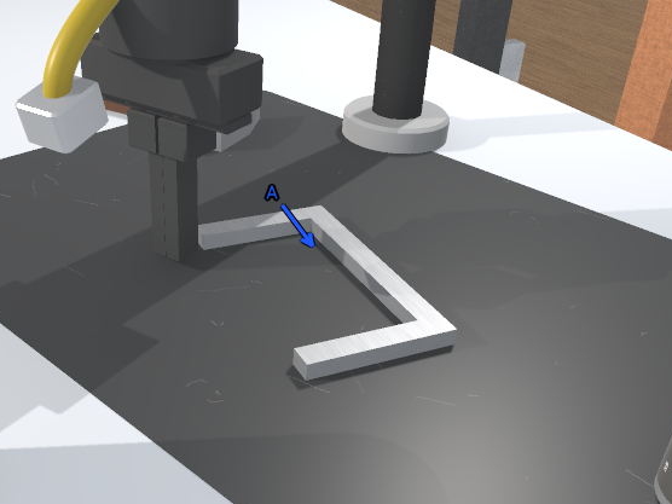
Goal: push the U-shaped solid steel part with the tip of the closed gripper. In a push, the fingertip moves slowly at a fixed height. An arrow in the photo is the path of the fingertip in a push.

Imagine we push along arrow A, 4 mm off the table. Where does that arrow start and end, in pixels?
From (283, 206) to (312, 244)

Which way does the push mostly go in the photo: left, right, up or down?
down

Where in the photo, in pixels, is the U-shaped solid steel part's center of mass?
(338, 275)

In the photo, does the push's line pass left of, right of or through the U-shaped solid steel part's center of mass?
Through it

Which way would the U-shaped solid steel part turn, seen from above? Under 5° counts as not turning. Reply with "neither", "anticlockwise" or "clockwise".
neither
